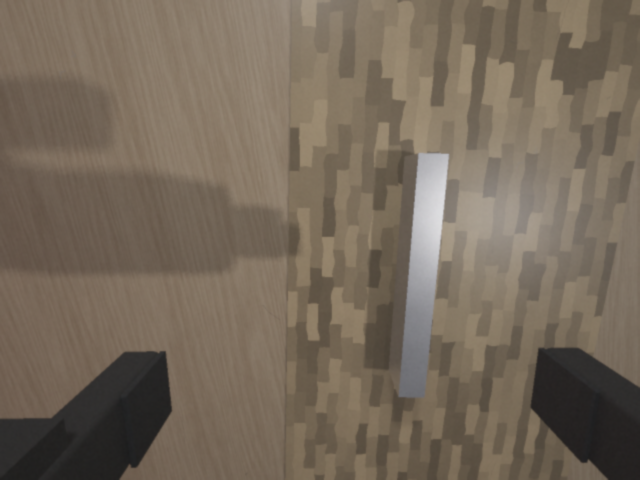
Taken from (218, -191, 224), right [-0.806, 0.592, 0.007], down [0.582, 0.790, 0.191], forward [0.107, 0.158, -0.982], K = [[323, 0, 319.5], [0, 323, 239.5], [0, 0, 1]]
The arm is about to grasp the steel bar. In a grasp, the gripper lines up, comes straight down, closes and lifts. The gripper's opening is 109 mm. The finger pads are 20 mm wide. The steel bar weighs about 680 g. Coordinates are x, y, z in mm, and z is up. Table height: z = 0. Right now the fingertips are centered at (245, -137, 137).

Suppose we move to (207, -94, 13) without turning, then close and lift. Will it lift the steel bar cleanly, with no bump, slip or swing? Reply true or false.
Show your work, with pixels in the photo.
Open fingertips: (334, 284) and (493, 283)
Their height above the table: 13 mm
Way in: clear.
The fingers overlap it by 18 mm from their tips.
Width at the pads: 17 mm
Once gripped, the pads press on it head-on.
Weight: about 680 g
Center of mass: (414, 277), 6 mm horizontally from the middle of where it's gripped
The pads can hold that.
Answer: true
